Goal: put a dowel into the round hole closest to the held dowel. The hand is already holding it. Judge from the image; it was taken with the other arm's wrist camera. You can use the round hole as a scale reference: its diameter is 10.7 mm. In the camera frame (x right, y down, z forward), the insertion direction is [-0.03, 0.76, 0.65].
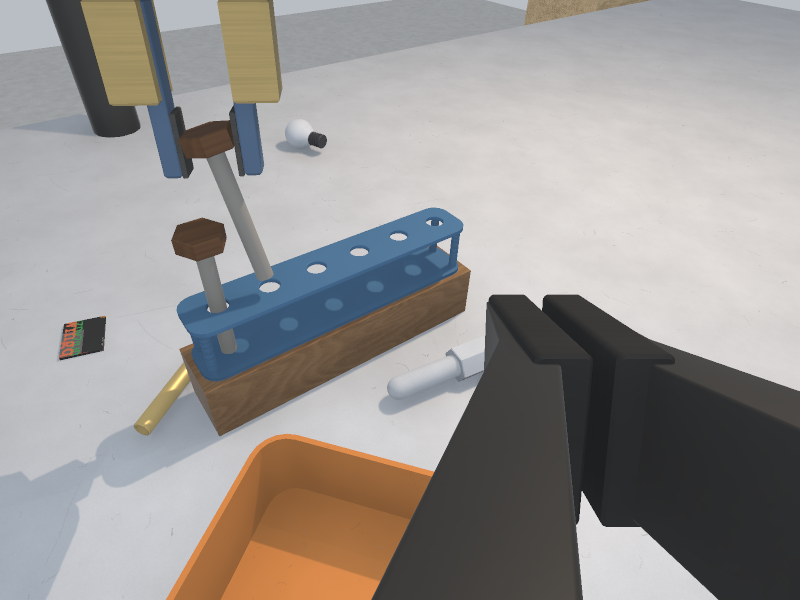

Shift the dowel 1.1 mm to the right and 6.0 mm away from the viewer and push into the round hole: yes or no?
No. Swing the dowel's back end 11° to the right and 8° toward the viewer, pivoting on its lower end. Then make that move, and push it straight in.
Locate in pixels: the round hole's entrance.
x=269, y=285
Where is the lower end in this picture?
x=265, y=276
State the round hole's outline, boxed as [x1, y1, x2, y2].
[258, 278, 280, 291]
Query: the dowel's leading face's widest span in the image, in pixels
17
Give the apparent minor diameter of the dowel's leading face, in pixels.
8
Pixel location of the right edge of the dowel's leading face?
x=273, y=273
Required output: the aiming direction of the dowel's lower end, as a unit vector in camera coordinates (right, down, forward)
[0.19, 0.79, 0.58]
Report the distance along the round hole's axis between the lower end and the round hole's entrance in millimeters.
10.6 mm
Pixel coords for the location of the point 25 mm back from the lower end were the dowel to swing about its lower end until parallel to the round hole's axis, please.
x=257, y=233
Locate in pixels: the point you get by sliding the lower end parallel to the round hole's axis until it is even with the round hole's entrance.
x=268, y=292
